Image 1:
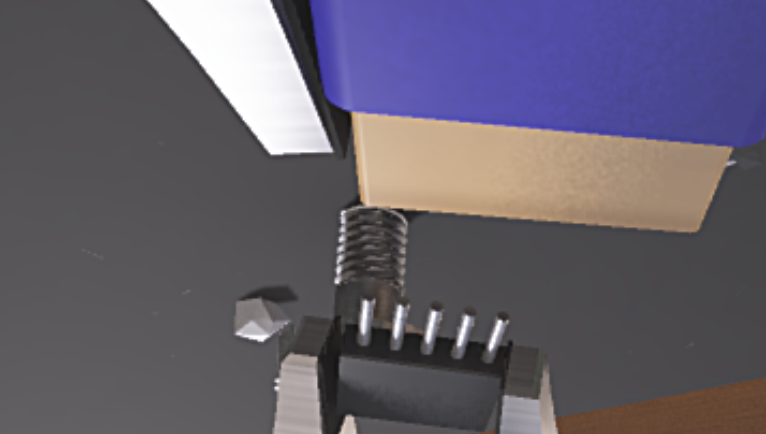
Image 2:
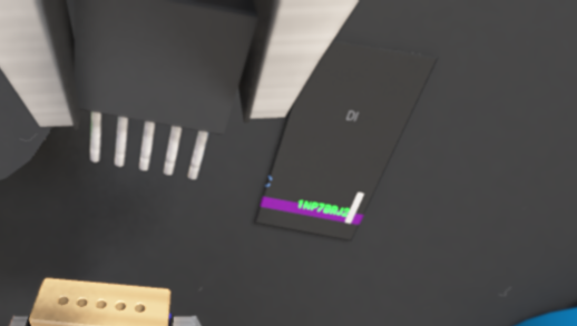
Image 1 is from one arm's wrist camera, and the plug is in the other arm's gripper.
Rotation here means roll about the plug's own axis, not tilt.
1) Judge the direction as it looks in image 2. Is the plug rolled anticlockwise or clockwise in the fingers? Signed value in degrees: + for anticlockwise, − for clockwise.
-7
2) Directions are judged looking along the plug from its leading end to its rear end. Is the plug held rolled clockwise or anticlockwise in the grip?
Anticlockwise
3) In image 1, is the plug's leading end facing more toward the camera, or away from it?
Toward
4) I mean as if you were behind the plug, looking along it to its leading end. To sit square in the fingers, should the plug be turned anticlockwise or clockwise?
Anticlockwise
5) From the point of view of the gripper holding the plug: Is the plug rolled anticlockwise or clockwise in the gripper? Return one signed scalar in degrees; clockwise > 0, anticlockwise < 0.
+7
